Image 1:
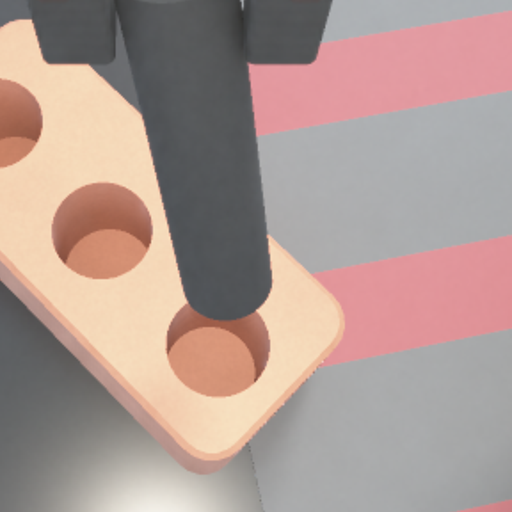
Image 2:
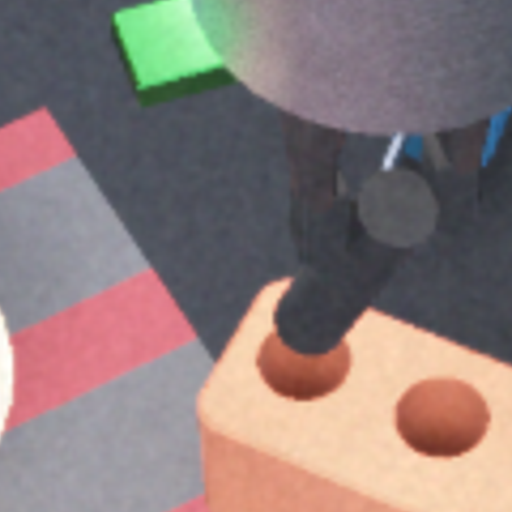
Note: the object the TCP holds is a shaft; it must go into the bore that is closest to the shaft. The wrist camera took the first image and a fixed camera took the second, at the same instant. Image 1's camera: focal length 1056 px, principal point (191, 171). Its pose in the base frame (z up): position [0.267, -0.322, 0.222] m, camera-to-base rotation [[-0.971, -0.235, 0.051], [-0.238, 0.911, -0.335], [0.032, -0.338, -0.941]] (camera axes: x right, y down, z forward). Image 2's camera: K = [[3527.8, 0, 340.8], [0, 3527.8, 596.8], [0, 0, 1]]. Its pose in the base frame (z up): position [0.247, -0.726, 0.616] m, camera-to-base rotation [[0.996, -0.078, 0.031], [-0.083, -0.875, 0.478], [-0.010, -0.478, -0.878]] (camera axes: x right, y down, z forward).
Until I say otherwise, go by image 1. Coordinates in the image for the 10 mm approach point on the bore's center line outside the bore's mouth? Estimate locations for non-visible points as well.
(221, 333)

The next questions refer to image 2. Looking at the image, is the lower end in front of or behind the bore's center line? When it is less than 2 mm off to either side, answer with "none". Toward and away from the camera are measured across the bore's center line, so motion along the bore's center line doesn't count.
in front

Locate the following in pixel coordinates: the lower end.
(310, 319)

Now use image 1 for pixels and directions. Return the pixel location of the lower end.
(227, 281)

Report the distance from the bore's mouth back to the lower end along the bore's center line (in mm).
22.9 mm

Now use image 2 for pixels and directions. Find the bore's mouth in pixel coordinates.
(304, 360)

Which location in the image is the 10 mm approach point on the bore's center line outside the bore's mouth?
(303, 332)

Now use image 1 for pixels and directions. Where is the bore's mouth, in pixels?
(218, 344)

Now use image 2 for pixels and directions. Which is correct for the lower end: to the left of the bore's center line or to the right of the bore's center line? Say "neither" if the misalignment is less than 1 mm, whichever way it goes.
right

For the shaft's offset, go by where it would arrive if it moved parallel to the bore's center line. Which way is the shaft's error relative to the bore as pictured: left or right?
Right

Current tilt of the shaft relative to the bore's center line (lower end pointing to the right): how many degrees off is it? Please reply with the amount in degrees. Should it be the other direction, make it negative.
-14

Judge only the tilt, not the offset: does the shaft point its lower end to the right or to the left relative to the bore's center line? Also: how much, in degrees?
left, 14 degrees

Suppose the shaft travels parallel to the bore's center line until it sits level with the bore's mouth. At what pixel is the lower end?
(312, 384)

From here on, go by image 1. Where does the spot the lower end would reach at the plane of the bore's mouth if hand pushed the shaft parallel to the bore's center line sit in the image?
(219, 312)

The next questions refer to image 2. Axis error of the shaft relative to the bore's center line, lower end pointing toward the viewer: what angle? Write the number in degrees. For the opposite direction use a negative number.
-16
